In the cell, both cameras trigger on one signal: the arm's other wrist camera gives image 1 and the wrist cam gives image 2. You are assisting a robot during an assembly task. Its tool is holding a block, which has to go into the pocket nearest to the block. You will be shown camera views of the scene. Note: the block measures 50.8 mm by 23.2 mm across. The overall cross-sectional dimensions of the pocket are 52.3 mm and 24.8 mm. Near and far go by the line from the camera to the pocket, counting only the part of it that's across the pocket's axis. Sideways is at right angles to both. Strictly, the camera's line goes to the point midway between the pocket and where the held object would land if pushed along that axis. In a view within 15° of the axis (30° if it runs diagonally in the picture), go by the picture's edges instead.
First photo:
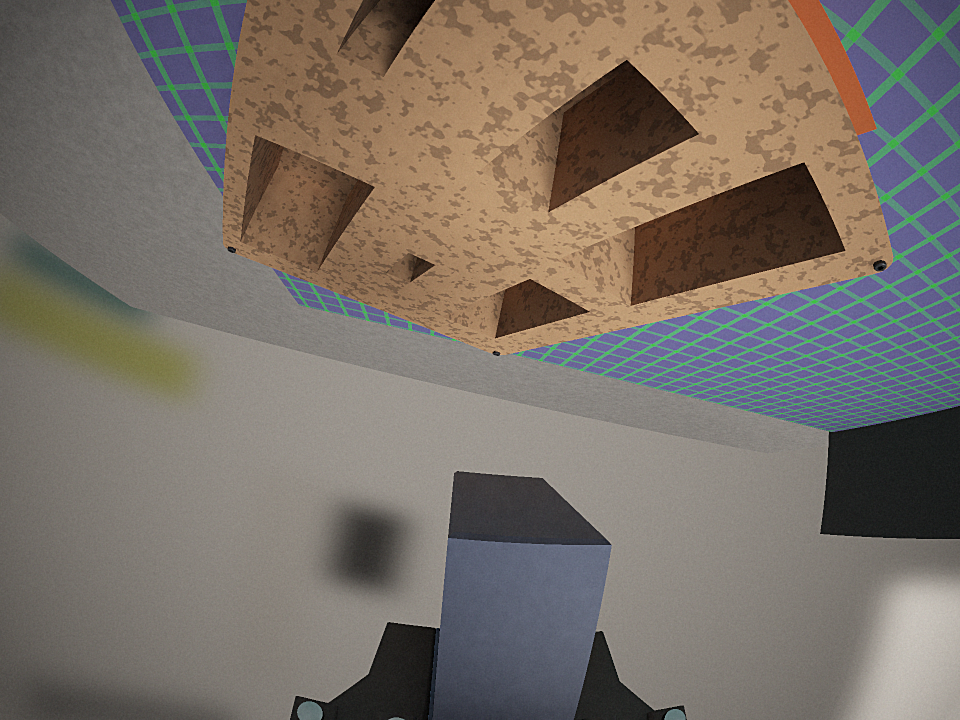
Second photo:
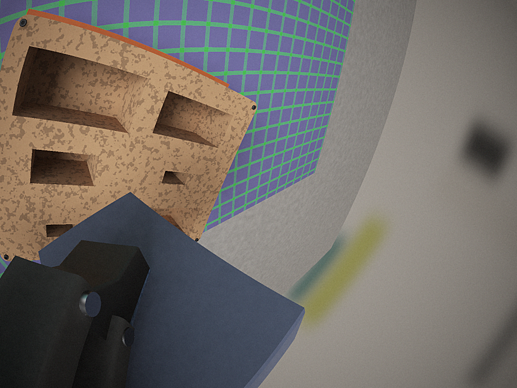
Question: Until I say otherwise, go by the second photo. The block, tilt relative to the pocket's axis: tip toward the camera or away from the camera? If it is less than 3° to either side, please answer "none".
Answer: away
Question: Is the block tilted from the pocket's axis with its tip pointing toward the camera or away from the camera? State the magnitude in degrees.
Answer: 9° away
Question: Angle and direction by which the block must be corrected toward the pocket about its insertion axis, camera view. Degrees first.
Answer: 29° clockwise
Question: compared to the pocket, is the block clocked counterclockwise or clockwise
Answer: counterclockwise
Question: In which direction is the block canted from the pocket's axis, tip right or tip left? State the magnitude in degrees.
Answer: 8° left
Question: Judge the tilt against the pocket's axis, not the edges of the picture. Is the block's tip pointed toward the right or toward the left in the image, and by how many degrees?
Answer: Toward the left, 8°
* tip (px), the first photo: x=511, y=497
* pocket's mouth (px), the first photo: x=580, y=149
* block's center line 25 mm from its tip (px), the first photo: x=498, y=609
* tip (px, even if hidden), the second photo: x=94, y=239
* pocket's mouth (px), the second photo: x=64, y=169
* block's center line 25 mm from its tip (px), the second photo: x=116, y=271
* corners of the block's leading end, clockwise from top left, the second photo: x=40, y=250, x=128, y=193, x=142, y=228, x=66, y=283
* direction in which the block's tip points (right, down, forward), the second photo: [-0.81, -0.34, 0.48]
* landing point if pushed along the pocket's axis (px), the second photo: x=75, y=165
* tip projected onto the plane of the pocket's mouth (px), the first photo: x=566, y=172
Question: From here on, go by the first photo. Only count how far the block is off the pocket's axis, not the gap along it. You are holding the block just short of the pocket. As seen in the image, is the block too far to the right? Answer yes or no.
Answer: No
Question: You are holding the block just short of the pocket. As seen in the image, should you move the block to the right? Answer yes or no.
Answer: Yes
